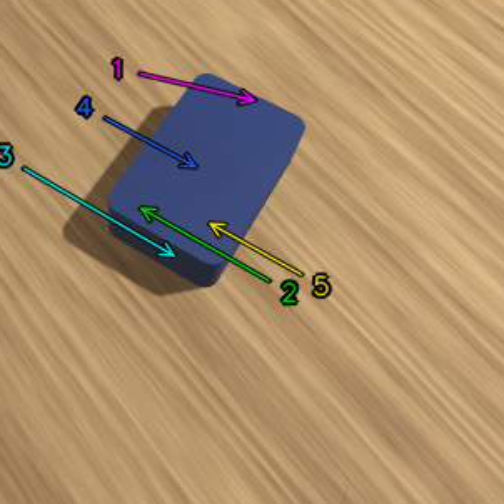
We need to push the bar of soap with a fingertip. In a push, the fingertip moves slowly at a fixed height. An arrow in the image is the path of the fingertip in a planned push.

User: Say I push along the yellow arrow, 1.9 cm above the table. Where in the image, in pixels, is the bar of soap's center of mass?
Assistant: (205, 176)

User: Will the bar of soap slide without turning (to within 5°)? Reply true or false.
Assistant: false
